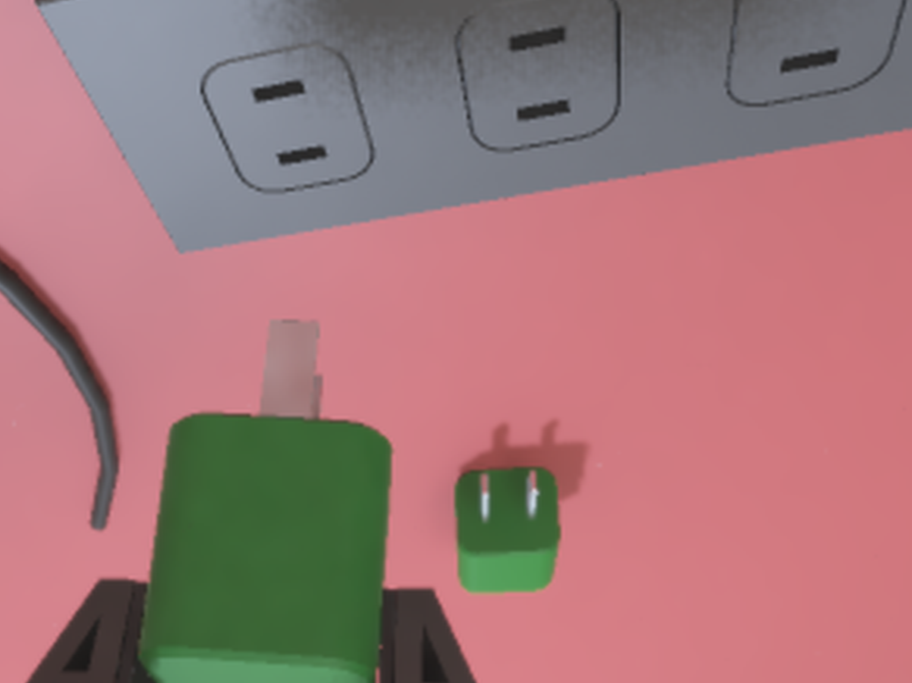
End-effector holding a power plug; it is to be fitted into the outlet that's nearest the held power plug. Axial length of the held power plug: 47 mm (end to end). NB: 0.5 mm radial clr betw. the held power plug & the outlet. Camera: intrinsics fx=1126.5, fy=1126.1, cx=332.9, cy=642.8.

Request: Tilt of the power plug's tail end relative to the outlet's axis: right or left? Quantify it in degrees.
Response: Left, 5.2°
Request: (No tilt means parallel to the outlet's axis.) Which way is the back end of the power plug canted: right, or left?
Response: It's canted left.
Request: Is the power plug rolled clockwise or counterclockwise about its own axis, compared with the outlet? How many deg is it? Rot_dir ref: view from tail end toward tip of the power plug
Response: Clockwise, 12.0°
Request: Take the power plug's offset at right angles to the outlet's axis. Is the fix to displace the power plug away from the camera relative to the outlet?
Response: Yes
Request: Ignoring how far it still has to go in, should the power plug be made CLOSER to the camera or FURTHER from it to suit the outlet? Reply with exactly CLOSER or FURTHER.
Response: FURTHER
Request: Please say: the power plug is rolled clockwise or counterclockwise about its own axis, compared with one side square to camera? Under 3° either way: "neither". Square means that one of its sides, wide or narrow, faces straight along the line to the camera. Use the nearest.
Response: Counterclockwise
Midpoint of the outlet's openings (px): (290, 124)
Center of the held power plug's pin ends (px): (297, 349)
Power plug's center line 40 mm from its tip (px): (268, 638)
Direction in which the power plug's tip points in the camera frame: [0.08, -0.95, 0.29]
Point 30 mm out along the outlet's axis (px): (290, 300)
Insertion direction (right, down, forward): [-0.01, -0.95, 0.32]
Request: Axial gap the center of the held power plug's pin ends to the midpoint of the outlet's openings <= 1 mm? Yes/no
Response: No
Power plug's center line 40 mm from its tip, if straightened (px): (298, 636)
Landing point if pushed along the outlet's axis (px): (297, 112)
